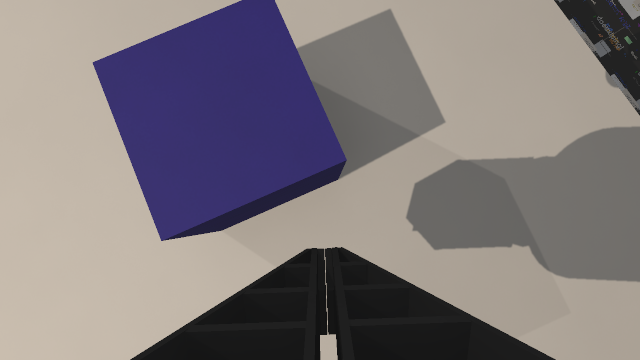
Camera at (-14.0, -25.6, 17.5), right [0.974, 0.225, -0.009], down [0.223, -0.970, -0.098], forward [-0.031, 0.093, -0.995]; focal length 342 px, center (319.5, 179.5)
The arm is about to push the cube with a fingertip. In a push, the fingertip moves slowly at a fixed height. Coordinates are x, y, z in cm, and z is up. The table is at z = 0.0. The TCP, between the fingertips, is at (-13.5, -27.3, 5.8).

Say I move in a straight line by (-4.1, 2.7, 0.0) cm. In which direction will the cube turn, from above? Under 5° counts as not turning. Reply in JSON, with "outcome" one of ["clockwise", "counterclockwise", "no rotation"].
{"outcome": "clockwise"}
